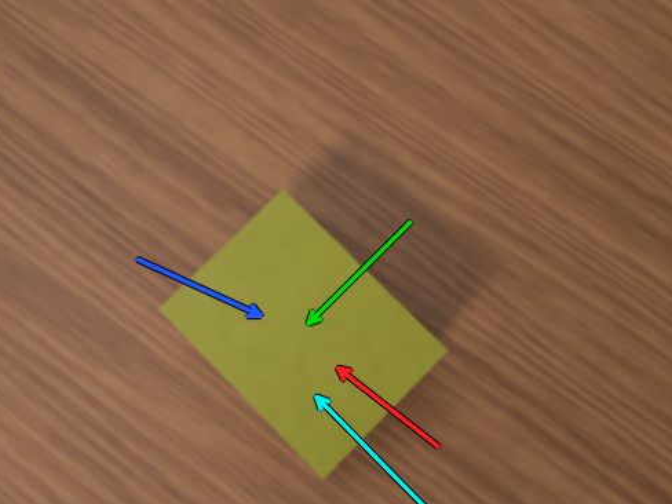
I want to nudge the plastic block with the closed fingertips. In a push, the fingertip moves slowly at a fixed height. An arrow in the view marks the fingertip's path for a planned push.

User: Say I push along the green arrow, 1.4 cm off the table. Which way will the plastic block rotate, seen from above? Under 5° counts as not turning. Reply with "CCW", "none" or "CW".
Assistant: none
